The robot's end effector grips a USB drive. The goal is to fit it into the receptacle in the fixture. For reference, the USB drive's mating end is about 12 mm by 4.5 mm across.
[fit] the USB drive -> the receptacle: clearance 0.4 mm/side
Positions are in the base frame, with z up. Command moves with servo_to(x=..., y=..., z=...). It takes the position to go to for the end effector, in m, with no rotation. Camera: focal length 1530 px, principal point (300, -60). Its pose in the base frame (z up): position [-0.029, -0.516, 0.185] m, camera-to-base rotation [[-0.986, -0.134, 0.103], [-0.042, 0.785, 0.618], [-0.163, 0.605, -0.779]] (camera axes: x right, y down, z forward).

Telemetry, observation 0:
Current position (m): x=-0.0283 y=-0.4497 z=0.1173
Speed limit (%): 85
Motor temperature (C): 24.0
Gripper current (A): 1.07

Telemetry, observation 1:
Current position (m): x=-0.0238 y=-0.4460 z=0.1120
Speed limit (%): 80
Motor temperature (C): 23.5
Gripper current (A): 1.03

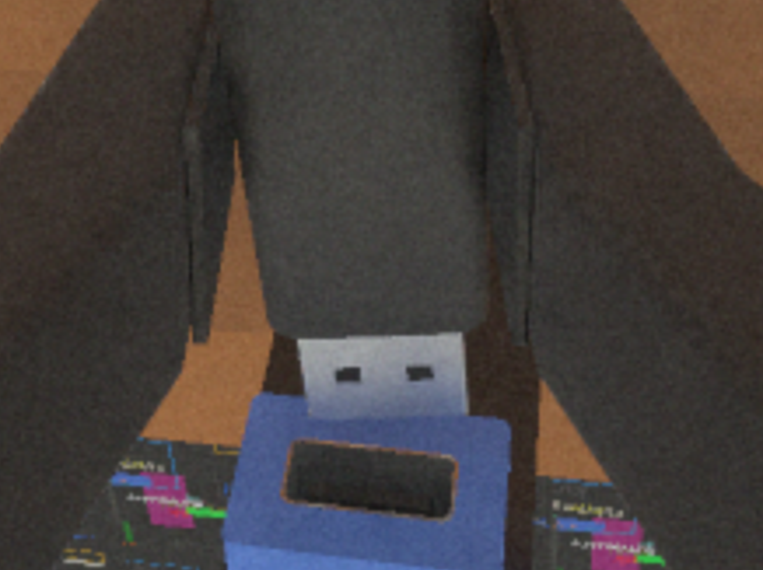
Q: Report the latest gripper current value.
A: 1.03 A
